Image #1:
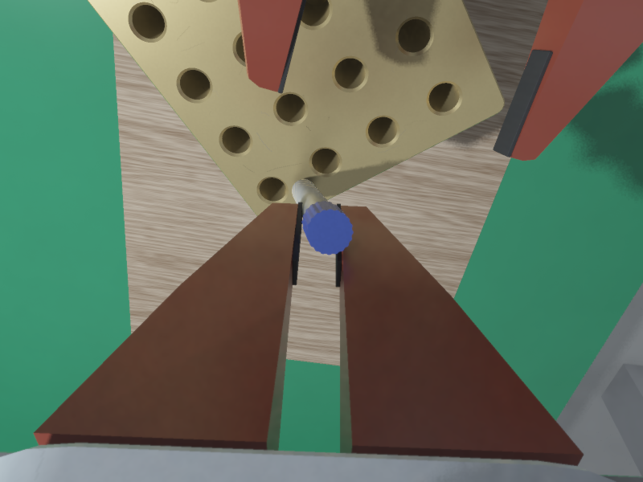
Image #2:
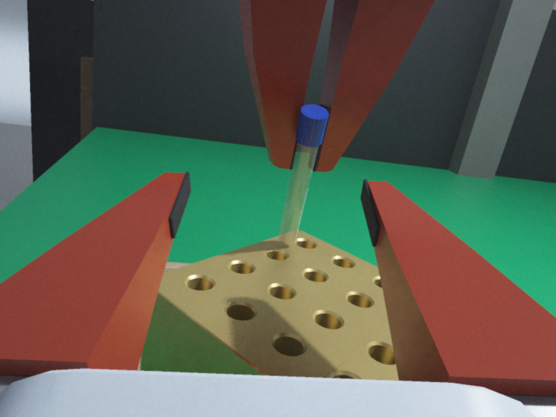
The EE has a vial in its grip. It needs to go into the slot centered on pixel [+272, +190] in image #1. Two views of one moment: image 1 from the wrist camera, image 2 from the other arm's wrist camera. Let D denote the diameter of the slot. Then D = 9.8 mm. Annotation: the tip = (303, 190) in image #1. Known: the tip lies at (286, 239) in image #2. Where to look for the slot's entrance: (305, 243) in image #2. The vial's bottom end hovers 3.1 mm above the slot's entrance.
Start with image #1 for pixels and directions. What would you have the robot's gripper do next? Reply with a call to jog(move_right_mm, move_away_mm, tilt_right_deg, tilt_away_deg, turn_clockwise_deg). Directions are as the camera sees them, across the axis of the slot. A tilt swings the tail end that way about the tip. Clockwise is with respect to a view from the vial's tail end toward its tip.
jog(-11.0, 3.7, -4, 23, 0)
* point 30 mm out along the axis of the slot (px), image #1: (263, 237)
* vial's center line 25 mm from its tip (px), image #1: (310, 201)
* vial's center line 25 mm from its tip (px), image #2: (295, 201)
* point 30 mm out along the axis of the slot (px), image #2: (317, 186)
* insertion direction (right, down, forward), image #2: [-0.16, 0.93, 0.34]
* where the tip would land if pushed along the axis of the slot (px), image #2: (285, 244)
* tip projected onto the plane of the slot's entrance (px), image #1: (303, 186)
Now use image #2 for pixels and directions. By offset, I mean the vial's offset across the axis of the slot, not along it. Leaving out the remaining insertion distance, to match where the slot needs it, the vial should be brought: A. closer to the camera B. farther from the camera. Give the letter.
B
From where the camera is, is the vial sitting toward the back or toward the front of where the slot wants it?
front
